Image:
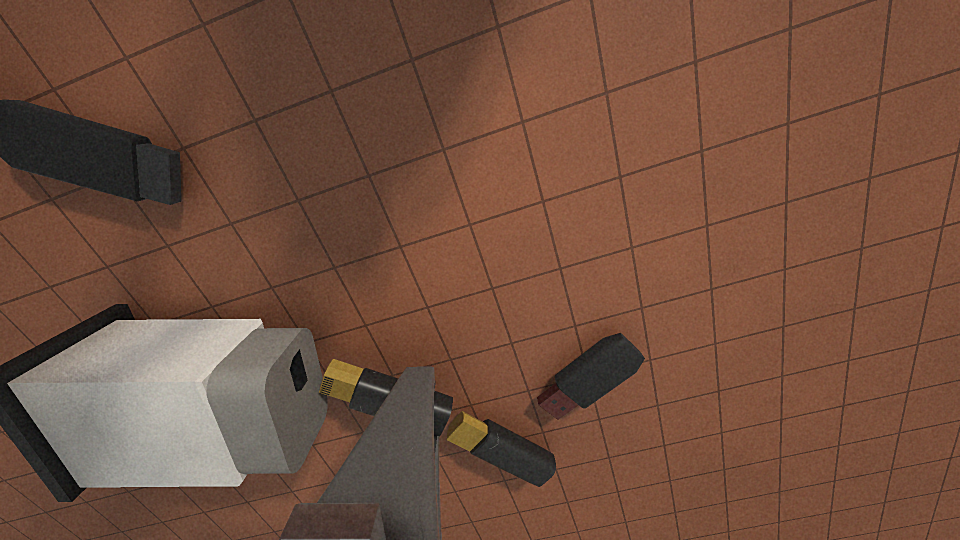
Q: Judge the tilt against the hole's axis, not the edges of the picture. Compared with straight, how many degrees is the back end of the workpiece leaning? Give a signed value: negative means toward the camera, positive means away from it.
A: +14°
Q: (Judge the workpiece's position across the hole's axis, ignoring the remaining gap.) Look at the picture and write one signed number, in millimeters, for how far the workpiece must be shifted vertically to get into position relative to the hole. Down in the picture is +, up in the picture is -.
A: -2 mm
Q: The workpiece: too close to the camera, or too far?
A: Too far
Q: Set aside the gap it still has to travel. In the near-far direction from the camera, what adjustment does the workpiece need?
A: Move it nearer the camera.
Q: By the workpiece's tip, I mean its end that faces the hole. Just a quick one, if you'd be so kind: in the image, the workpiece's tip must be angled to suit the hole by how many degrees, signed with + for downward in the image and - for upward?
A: +18°
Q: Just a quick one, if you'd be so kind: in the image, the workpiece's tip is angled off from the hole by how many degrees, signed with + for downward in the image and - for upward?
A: -18°
